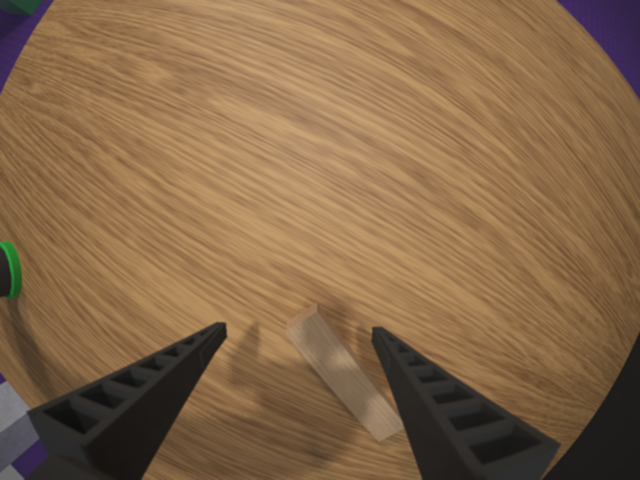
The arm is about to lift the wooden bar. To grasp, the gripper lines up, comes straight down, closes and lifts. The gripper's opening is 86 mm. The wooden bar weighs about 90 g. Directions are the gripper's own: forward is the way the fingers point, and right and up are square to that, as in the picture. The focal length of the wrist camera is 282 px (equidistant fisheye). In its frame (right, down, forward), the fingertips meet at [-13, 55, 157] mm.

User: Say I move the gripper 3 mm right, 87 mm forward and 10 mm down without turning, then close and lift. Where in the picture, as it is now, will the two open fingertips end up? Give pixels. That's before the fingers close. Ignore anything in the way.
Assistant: [259, 303] and [355, 305]

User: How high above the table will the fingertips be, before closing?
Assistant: 12 mm

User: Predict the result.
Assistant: A finger catches its edge, and pushes it aside.

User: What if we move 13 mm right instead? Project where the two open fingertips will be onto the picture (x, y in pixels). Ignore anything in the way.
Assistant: [247, 331] and [393, 333]

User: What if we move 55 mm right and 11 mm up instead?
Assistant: [319, 317] and [457, 313]
